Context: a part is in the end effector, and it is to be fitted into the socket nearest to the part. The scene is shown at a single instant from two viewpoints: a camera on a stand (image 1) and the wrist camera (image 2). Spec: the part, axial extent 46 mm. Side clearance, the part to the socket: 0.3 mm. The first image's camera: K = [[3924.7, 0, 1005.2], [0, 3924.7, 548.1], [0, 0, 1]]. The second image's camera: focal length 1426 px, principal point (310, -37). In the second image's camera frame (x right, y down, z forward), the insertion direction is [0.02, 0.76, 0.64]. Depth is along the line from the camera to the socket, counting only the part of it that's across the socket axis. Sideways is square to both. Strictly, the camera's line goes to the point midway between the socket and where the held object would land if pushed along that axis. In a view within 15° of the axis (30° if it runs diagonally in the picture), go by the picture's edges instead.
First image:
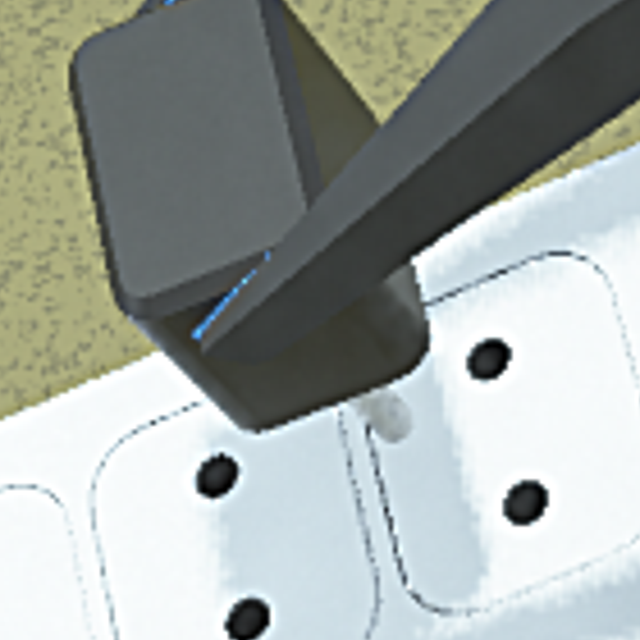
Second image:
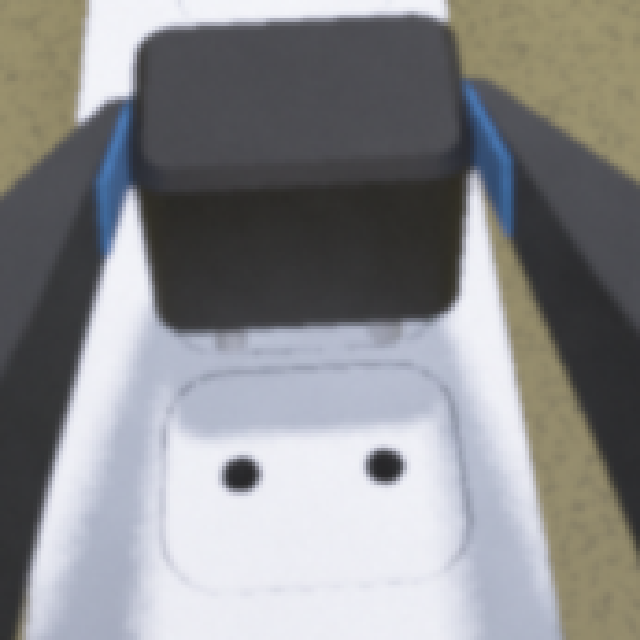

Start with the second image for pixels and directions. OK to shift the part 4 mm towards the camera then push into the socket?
No. Tilt the part's back end 3° away from the camera, pivoting on its tip. Then make that move, and push it straight in.

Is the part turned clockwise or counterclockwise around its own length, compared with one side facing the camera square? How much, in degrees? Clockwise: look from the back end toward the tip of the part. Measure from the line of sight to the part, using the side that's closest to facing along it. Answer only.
counterclockwise, 1°
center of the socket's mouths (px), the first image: (506, 430)
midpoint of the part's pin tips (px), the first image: (378, 350)
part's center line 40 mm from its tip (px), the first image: (216, 167)
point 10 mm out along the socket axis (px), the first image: (468, 393)
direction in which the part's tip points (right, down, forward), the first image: [0.25, 0.40, 0.88]
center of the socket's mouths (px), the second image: (312, 470)
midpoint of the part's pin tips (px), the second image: (308, 336)
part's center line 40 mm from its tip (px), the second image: (299, 125)
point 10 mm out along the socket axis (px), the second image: (311, 428)
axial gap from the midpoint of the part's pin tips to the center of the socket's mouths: 24 mm
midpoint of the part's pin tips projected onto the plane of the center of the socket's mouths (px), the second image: (312, 443)
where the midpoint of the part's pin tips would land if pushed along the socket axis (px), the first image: (475, 442)

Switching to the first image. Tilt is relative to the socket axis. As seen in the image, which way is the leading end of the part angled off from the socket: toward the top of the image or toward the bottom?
bottom

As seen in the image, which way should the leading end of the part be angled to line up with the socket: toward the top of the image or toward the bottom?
top
